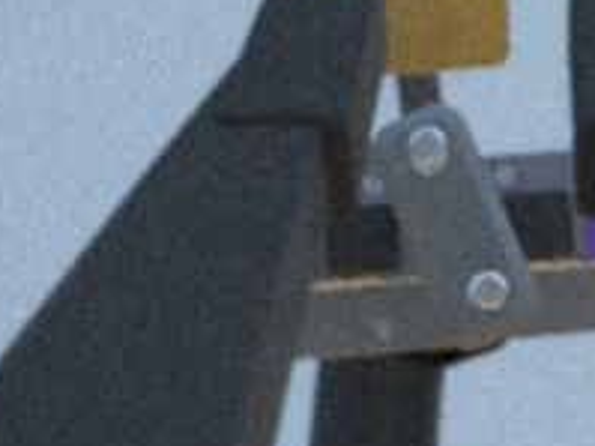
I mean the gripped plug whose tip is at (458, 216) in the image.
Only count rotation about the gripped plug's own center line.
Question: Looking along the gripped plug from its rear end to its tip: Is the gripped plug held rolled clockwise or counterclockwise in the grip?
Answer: Clockwise
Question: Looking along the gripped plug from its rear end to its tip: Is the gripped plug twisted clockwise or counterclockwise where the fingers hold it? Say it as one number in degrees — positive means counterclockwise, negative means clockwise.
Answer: -19
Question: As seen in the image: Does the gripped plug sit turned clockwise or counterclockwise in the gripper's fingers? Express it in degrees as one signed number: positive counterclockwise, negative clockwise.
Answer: +19
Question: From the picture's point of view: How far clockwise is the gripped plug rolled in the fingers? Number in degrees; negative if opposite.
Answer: -19
